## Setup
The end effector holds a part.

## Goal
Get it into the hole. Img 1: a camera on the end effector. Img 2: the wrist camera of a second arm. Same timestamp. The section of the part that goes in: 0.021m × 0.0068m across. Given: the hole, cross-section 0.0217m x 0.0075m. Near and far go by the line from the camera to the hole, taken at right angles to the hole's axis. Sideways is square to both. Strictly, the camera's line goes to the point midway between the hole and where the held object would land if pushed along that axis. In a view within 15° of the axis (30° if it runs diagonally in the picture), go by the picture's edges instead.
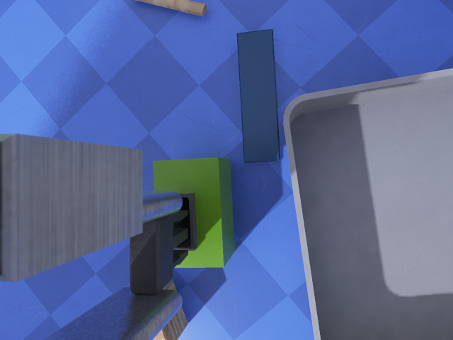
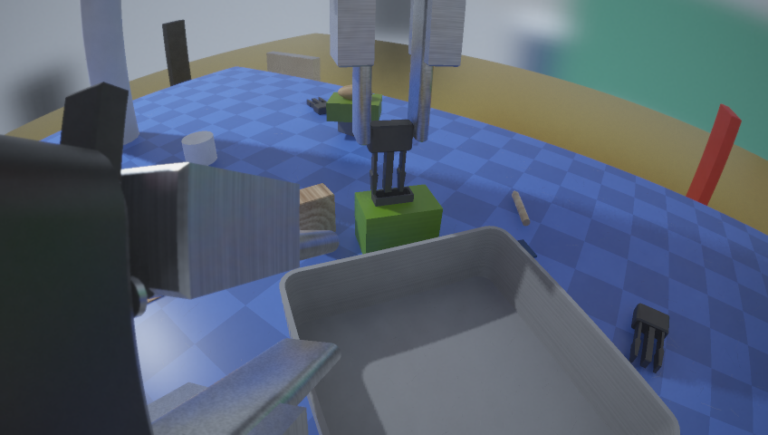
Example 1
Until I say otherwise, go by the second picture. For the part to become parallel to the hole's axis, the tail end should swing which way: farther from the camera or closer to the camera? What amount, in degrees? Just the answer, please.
2° farther
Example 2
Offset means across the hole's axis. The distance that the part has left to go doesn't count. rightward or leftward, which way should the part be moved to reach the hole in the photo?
rightward
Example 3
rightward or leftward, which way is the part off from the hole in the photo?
leftward
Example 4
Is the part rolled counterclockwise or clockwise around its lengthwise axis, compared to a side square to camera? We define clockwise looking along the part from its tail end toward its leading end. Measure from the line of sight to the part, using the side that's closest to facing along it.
Counterclockwise
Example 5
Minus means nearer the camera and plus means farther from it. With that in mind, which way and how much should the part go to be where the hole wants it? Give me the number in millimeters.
+1.3 mm
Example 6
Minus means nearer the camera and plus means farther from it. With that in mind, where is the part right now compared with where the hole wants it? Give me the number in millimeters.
-1.3 mm
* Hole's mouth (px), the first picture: (181, 222)
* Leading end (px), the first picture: (180, 232)
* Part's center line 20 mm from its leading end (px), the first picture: (166, 241)
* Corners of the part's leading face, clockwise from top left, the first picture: (172, 210), (188, 210), (188, 255), (172, 254)
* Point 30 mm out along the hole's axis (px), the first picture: (157, 234)
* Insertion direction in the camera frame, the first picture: [0.17, 0.00, 0.99]
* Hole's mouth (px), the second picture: (392, 192)
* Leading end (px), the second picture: (386, 189)
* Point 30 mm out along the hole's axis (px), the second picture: (395, 148)
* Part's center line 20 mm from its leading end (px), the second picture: (388, 161)
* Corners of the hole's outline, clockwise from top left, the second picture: (374, 191), (407, 187), (411, 193), (377, 197)
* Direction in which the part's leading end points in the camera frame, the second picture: [-0.05, 0.79, 0.61]
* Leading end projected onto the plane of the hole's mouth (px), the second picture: (386, 193)
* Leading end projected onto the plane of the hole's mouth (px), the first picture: (182, 231)
